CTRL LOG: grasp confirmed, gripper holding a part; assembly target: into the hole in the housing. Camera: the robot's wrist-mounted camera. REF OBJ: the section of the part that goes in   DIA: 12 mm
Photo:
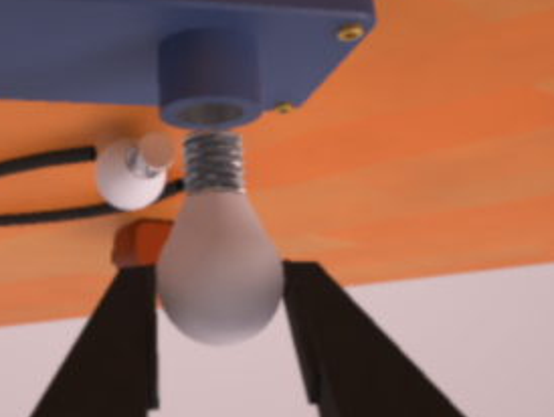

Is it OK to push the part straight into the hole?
Yes. It's lined up and straight, so guide it straight in.
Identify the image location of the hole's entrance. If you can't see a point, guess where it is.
(210, 114)
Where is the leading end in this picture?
(211, 138)
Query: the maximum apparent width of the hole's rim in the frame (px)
66 px
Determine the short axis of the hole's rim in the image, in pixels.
22 px
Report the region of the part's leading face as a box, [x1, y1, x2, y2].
[181, 128, 241, 147]
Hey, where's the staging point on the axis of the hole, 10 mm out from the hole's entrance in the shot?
(212, 164)
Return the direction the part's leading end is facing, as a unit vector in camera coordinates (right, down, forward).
[-0.03, -0.90, 0.44]
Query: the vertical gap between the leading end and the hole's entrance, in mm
5 mm
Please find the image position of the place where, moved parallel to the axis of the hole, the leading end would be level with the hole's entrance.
(210, 113)
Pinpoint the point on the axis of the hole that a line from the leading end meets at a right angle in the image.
(211, 138)
